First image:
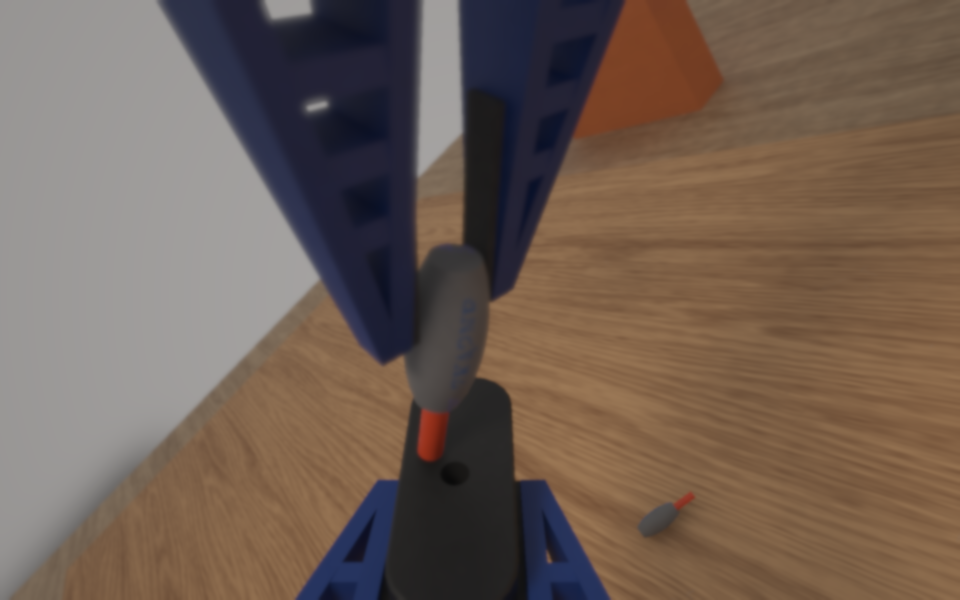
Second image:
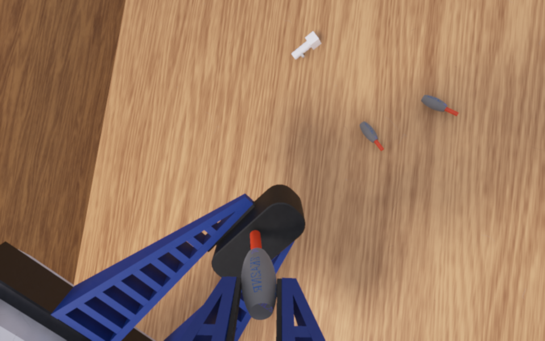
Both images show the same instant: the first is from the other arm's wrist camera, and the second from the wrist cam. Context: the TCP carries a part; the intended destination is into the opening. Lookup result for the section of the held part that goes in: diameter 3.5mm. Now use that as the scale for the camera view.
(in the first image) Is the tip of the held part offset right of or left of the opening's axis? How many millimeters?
3 mm left
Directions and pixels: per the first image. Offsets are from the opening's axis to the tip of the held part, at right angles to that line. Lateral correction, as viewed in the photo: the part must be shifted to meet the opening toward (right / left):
Right
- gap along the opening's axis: 0 mm
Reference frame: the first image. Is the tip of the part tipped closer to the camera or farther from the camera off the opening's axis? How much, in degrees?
1° farther
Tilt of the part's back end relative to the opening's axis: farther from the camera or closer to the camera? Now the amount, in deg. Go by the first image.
1° closer
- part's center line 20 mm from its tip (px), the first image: (444, 341)
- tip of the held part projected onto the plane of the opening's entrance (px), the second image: (255, 233)
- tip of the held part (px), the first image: (430, 451)
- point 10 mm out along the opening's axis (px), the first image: (452, 421)
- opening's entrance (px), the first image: (454, 473)
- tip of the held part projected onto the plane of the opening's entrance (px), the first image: (430, 452)
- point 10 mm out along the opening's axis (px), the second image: (254, 263)
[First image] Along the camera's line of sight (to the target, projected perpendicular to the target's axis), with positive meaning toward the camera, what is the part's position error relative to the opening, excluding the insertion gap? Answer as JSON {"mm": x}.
{"mm": -4}
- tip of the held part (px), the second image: (255, 234)
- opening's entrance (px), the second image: (255, 246)
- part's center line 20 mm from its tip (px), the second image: (258, 277)
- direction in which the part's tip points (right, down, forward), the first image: [-0.14, 0.82, 0.56]
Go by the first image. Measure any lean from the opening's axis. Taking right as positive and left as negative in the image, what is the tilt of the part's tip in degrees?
-8°
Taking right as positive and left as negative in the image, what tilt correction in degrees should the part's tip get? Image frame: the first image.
8°
